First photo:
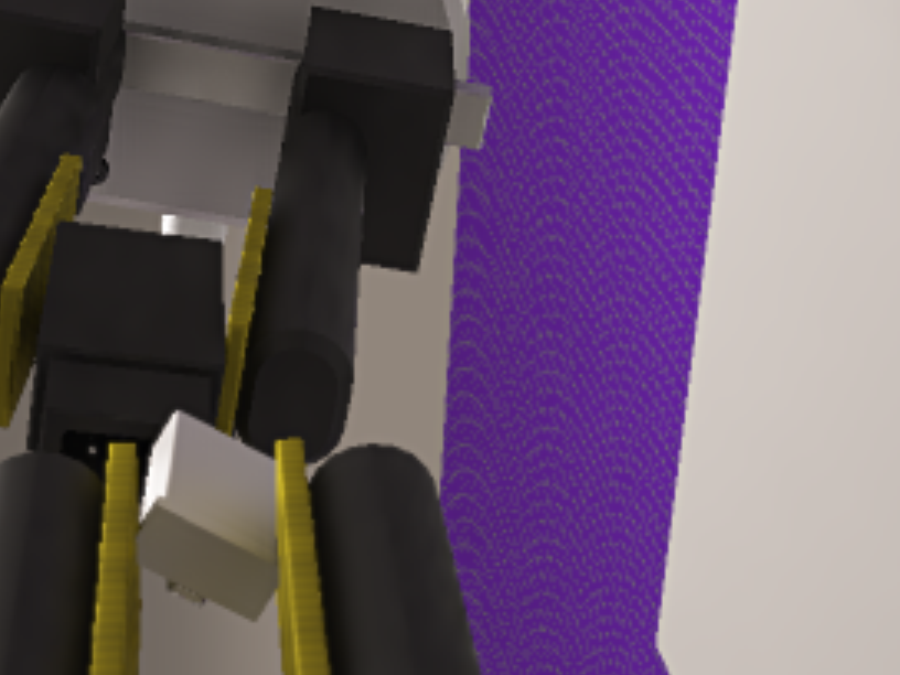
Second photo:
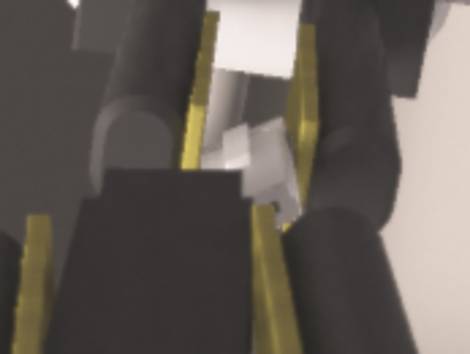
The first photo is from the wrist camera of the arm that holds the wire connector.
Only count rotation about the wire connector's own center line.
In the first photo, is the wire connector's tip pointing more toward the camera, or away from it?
away
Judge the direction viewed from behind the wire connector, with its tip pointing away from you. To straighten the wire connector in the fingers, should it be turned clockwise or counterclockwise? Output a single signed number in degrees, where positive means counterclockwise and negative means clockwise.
30
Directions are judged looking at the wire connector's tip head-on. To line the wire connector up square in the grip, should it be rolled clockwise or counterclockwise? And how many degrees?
30° clockwise
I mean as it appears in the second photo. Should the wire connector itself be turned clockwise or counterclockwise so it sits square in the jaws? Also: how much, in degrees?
30° clockwise
